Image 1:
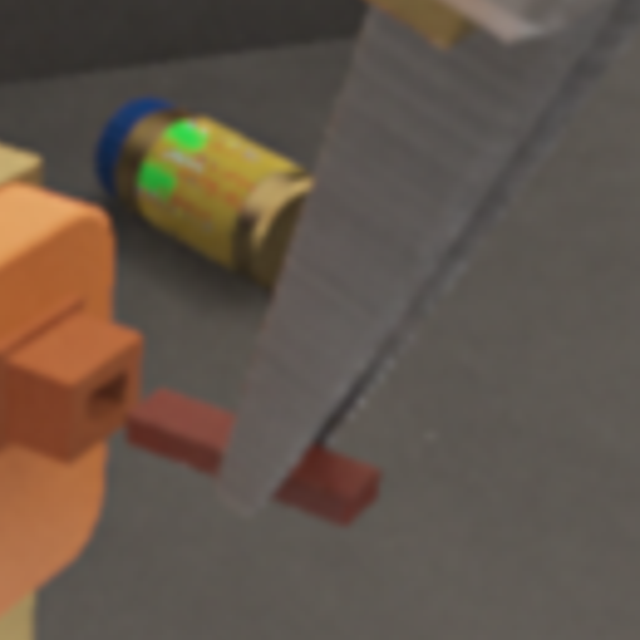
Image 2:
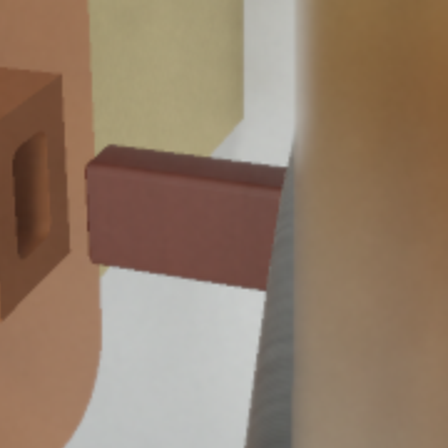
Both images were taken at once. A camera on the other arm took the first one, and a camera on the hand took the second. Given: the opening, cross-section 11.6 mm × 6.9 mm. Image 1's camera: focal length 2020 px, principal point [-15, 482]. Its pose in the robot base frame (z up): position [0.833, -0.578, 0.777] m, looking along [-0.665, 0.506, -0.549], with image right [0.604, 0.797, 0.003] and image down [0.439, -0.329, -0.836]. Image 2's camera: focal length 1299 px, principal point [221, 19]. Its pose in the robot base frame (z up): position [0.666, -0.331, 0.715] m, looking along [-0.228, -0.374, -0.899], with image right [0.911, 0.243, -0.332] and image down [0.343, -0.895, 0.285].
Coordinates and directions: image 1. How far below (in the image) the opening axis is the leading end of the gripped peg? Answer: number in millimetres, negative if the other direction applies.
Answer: +0.1
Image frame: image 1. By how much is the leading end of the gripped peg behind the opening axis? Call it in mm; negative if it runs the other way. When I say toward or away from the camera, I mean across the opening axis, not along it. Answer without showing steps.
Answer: +0.1
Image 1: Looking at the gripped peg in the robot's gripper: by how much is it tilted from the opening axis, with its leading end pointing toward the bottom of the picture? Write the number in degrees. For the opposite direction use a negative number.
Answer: 0
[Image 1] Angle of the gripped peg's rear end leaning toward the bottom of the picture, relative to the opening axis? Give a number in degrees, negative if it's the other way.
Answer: 0
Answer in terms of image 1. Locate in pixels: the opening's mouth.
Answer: [106, 400]
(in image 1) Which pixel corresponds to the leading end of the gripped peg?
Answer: [142, 414]
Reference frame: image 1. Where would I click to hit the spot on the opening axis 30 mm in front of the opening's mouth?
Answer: [271, 463]
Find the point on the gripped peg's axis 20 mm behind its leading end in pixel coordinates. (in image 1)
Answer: [253, 456]
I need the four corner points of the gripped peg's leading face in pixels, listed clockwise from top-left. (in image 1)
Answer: [124, 413], [162, 385], [160, 416], [123, 444]
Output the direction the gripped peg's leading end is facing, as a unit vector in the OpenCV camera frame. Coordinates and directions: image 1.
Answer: [-0.80, -0.33, 0.50]
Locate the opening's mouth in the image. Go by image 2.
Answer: [32, 194]
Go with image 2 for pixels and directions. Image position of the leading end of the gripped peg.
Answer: [98, 203]
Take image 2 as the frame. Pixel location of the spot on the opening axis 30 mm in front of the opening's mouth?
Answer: [335, 239]
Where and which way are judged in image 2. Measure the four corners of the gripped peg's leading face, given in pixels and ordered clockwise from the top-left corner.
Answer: [82, 164], [108, 140], [112, 239], [87, 266]
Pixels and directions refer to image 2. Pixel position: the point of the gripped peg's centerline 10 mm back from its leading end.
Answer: [197, 217]
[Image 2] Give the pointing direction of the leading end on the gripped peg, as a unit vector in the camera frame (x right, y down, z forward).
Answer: [-0.94, -0.09, 0.32]
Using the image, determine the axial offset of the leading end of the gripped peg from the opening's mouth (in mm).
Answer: 6.9
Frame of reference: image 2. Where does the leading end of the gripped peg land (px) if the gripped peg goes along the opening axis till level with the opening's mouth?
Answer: [32, 193]
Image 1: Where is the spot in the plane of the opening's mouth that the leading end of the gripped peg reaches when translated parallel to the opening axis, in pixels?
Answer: [106, 401]
